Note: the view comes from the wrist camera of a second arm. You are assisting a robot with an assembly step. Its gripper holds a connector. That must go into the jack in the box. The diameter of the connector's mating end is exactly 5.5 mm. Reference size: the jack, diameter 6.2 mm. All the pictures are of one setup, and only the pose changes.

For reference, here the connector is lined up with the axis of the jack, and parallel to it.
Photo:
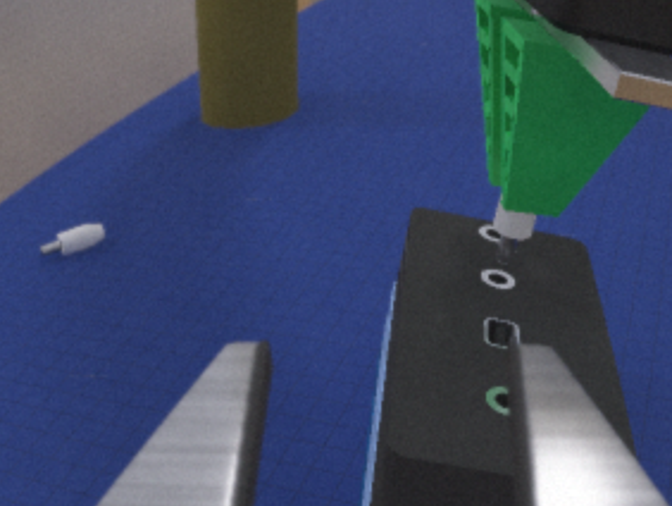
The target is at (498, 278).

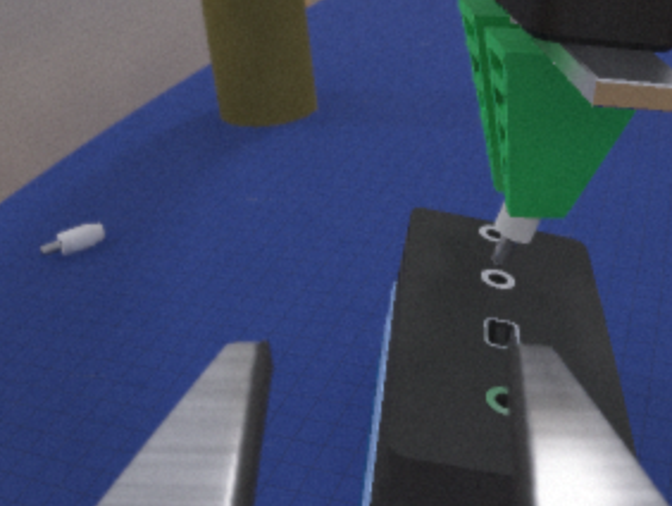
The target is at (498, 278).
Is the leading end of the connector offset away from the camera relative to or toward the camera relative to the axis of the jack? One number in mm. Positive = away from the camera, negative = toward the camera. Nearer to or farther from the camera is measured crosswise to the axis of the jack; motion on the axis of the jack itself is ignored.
-1.4

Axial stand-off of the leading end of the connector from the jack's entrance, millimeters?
6.1 mm

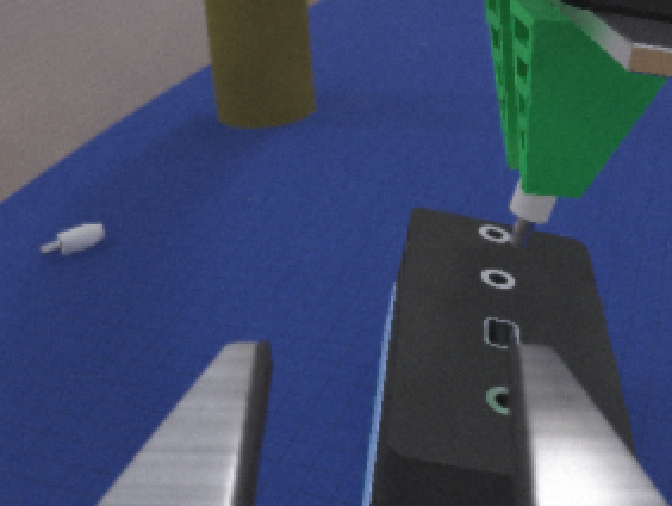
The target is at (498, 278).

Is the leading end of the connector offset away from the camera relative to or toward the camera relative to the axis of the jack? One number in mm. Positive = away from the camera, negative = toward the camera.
-2.9

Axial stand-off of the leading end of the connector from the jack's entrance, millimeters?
14.3 mm

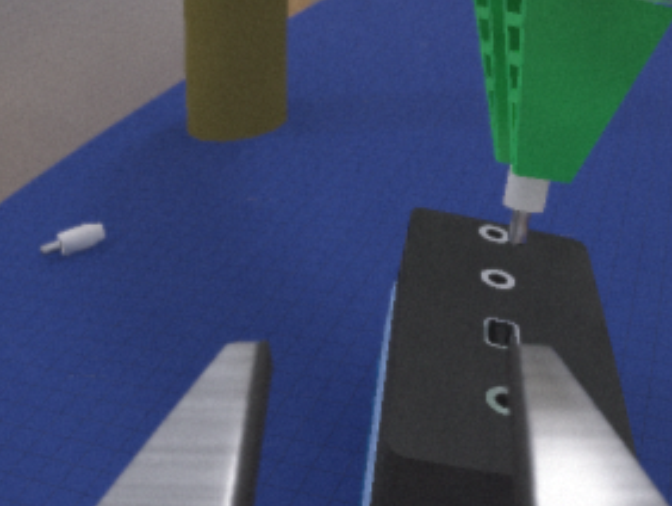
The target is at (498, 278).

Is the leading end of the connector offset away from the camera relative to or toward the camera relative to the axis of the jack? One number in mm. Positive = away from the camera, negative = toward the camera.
-6.1

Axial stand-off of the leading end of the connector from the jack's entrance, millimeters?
16.4 mm

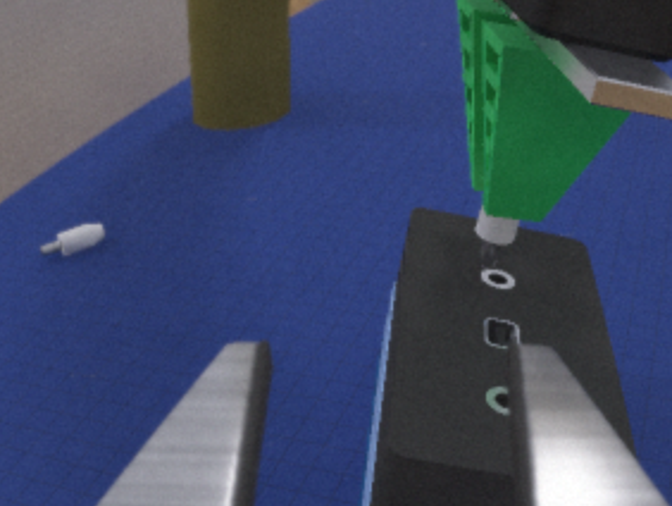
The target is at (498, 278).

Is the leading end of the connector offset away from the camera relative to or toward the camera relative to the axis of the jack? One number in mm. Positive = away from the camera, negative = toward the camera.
-1.9

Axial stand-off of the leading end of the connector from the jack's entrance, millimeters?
4.6 mm

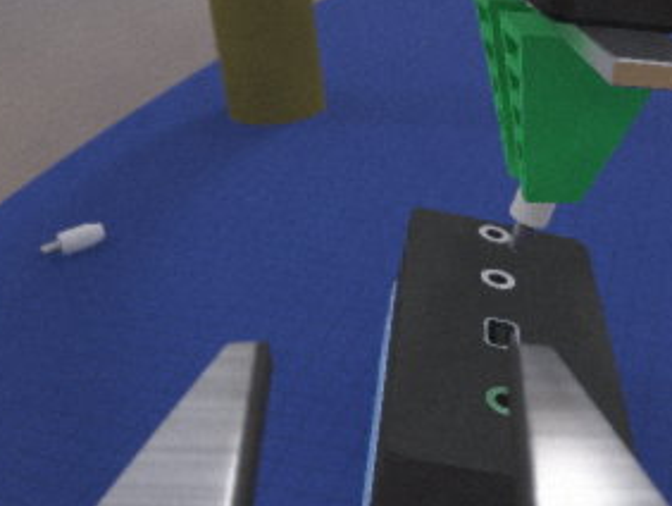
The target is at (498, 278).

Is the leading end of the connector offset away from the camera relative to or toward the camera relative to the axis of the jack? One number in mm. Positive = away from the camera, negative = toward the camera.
1.2

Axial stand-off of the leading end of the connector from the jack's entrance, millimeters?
10.7 mm

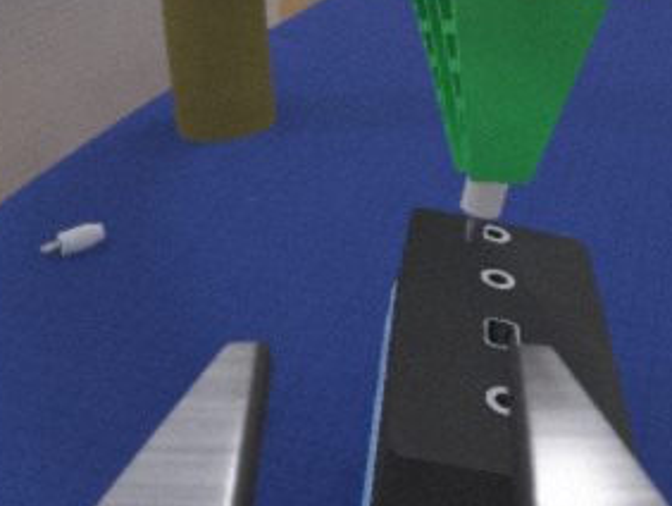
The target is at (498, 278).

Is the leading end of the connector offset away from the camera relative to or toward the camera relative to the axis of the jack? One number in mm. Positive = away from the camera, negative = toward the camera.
-3.2

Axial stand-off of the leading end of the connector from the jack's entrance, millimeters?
11.6 mm

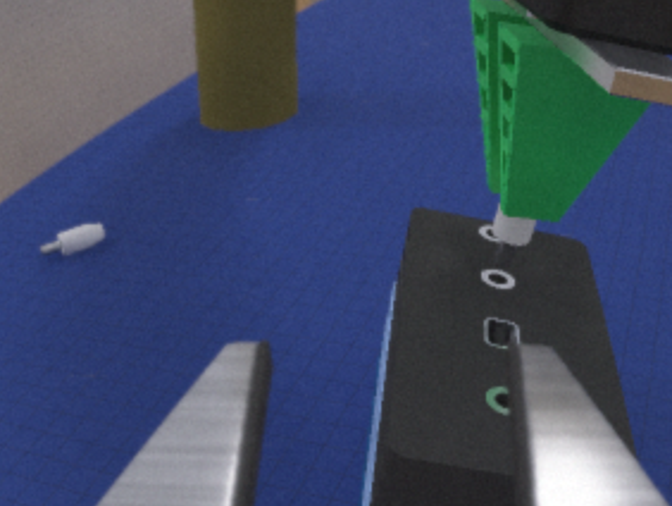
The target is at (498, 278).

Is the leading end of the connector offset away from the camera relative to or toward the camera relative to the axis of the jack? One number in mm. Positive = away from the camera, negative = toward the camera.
0.1

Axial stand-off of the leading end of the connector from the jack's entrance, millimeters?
4.8 mm
